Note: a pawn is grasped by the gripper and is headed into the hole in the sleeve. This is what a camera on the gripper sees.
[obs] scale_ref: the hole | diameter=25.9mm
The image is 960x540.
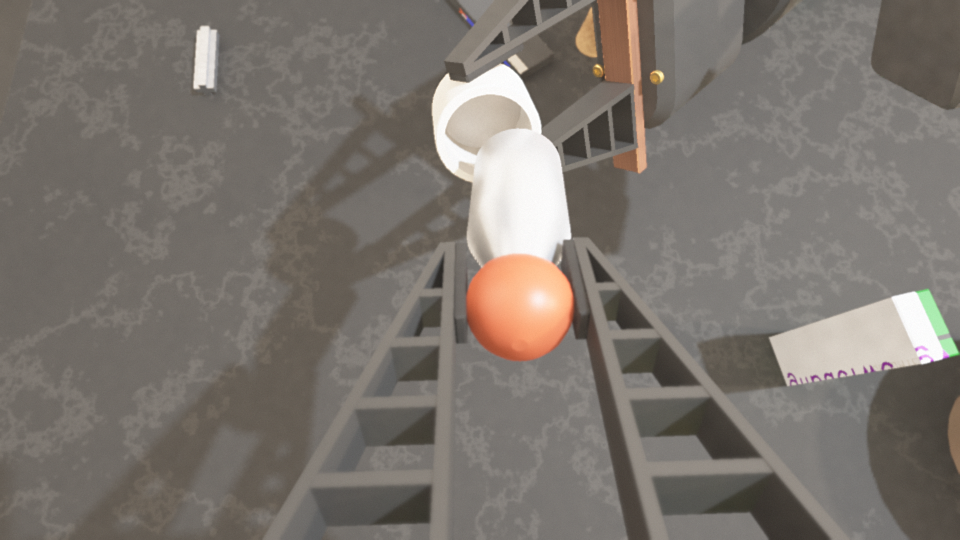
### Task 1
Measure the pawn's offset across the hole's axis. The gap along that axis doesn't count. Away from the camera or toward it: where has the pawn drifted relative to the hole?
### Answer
Away from it

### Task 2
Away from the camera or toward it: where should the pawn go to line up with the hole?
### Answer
Toward it

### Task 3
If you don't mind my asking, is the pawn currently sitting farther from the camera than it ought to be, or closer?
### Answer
farther

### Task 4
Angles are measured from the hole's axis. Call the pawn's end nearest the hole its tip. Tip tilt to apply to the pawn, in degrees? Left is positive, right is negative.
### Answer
+9°

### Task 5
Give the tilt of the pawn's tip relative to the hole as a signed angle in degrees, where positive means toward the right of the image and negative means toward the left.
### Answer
+9°

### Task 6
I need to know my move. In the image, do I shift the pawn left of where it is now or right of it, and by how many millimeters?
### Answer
Left of it, 5.4 mm

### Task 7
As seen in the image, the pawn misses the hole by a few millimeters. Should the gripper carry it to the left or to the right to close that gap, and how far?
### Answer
To the left, 5.4 mm

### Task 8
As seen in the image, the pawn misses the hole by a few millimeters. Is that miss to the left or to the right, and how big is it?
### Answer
To the right, 5.4 mm
